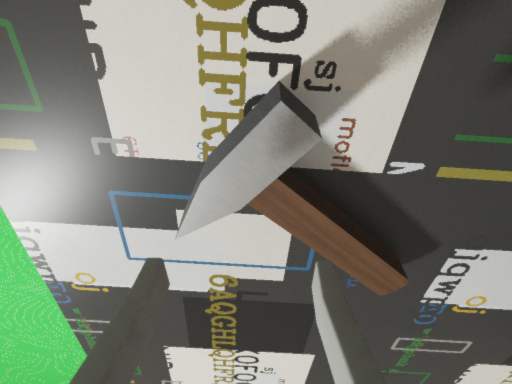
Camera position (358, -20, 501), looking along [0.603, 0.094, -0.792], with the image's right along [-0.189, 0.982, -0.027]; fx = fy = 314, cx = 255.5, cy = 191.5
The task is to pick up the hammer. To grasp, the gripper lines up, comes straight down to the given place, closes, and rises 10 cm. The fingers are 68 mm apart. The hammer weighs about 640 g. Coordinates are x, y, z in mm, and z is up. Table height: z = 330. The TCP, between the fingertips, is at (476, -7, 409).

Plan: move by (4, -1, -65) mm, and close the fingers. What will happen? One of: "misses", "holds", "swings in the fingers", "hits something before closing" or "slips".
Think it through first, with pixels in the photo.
Open fingertips: (191, 193) and (298, 195)
Their height above the table: 15 mm
Way in: a finger hits the hammer at (183, 220).
Answer: hits something before closing

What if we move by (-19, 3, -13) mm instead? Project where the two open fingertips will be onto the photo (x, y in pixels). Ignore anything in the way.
(180, 224) and (327, 227)

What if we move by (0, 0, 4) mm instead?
(164, 279) and (314, 282)

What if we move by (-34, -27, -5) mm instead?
(104, 200) and (271, 202)
